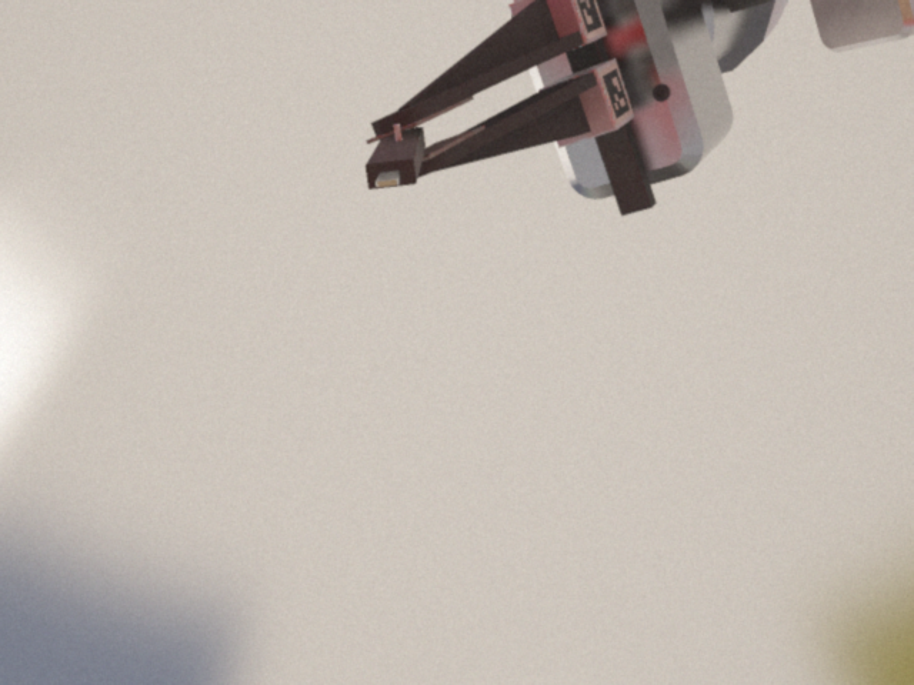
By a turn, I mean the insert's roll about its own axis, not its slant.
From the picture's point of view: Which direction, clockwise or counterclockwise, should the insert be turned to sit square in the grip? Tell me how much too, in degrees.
Counterclockwise, 14 degrees
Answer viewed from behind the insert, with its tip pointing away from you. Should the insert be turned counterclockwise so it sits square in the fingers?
No
